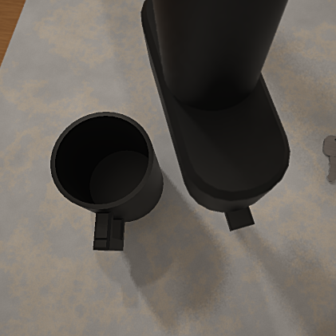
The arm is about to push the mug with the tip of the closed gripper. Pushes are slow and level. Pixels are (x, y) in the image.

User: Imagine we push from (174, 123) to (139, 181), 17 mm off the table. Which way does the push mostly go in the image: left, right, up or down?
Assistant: down

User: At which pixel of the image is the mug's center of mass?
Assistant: (117, 181)

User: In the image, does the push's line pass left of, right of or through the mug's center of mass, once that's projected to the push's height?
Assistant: Right of it

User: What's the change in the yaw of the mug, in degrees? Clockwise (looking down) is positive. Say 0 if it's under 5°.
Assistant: 21
